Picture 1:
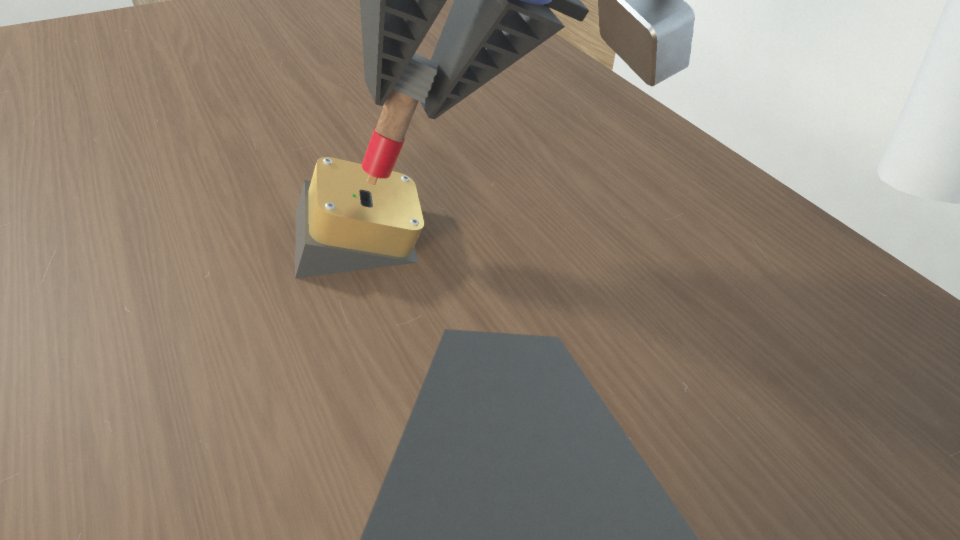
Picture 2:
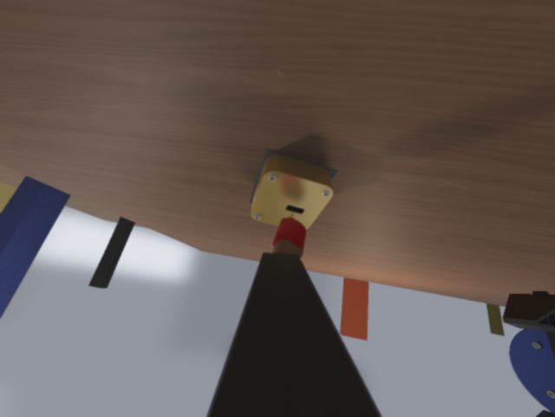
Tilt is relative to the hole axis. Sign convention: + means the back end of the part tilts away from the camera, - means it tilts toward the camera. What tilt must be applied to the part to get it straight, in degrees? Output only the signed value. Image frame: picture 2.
+8
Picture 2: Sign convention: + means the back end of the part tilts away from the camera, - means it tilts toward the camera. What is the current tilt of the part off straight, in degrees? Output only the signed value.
-8
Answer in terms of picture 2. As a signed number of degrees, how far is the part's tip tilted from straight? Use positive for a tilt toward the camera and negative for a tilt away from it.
-8°
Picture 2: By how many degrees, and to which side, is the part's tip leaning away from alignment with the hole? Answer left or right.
9 degrees, right
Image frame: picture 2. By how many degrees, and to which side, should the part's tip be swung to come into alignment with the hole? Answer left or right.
9 degrees, left
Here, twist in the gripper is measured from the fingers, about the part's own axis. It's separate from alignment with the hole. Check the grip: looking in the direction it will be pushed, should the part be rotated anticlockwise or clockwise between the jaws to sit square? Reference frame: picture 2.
It should be rotated anticlockwise between the jaws.
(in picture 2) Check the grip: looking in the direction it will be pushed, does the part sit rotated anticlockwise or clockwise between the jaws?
It sits rotated clockwise between the jaws.
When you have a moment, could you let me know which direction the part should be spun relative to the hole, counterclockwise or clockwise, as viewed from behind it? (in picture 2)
Counterclockwise
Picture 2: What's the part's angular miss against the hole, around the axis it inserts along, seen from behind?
18 degrees clockwise
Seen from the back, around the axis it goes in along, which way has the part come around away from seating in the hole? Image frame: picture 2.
Clockwise
